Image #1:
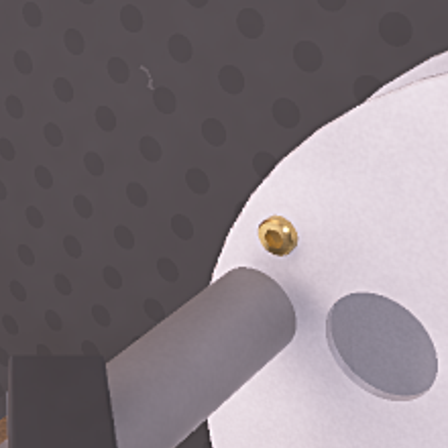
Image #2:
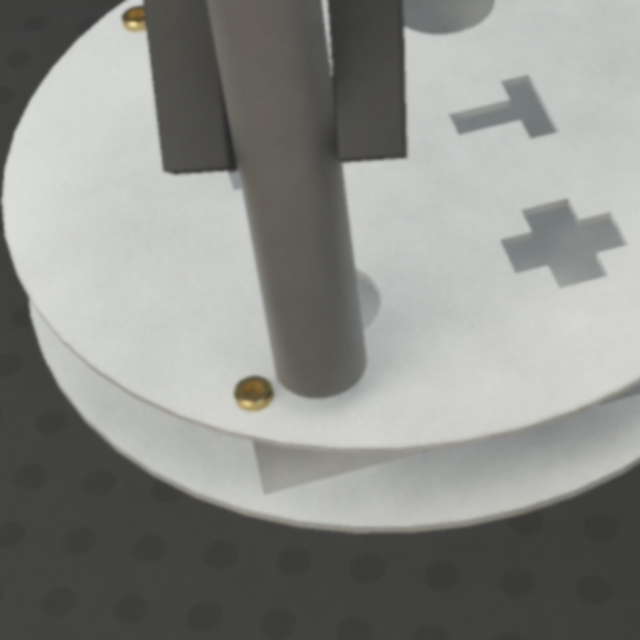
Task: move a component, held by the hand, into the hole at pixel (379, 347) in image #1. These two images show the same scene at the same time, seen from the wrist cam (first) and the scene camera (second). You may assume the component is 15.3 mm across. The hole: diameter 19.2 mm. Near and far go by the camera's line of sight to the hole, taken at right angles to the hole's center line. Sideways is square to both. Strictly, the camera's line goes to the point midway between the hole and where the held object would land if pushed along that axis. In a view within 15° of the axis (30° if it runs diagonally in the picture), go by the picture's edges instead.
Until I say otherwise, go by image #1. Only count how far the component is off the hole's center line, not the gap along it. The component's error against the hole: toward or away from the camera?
Away
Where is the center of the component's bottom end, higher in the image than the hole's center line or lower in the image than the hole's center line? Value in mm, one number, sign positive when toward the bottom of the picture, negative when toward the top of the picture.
-17.3
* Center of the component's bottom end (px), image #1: (255, 309)
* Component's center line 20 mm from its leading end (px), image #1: (185, 367)
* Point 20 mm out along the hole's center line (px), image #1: (316, 411)
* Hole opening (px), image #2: (325, 303)
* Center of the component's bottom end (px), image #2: (320, 363)
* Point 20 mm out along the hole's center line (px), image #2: (313, 220)
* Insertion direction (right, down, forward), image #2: [0.07, 0.68, 0.73]
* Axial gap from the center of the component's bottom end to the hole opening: 6.1 mm
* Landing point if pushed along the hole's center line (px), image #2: (324, 387)
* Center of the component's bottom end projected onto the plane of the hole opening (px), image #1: (275, 292)
